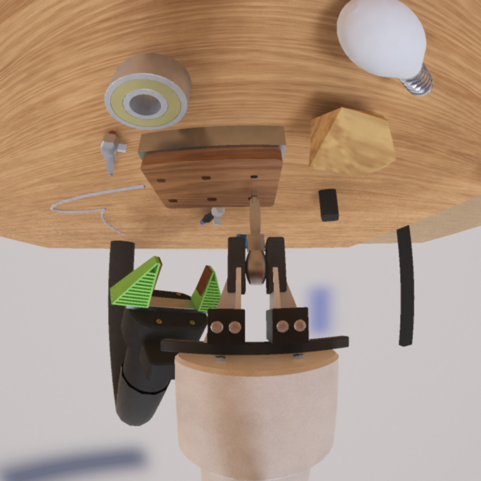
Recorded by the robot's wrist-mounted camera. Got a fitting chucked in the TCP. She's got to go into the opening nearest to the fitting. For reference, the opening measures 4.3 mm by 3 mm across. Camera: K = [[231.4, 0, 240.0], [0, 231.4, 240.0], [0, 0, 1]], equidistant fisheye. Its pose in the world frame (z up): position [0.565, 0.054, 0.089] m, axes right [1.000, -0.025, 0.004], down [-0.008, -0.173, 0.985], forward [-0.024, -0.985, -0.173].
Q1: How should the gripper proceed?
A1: It's lined up and straight, so slide it straight in.

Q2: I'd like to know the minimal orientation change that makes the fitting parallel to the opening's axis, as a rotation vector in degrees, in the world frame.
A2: [0, 0, 0]

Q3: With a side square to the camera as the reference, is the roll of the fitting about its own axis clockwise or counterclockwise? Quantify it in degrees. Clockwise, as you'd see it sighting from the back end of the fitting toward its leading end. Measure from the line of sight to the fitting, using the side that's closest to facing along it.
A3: Unclear from this view: somewhere between 60.0 deg clockwise and 7.0 deg counterclockwise. A closer look or another angle would help.

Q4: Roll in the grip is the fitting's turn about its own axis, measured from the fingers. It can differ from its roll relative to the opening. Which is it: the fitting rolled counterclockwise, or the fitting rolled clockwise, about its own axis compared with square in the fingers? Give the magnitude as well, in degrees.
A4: Unclear from this view: somewhere between 35.0 deg clockwise and 33.0 deg counterclockwise. A closer look or another angle would help.

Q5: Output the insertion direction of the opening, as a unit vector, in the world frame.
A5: [0.00, -0.16, -0.99]

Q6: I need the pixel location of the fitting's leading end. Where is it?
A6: [254, 191]

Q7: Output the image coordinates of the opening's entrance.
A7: [254, 176]

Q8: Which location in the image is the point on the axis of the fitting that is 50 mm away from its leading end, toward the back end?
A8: [256, 274]

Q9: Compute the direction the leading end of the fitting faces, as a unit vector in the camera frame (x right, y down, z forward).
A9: [0.00, -0.95, 0.33]

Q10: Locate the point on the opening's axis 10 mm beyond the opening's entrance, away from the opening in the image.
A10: [254, 190]

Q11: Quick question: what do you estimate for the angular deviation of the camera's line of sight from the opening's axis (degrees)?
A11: 55.3 deg

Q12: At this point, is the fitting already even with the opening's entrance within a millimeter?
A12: no

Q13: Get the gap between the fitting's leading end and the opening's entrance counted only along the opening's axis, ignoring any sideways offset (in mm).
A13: 10.2 mm

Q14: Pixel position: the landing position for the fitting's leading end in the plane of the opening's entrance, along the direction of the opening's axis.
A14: [253, 177]

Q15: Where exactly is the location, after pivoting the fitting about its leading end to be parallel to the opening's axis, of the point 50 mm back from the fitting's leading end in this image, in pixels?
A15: [256, 274]
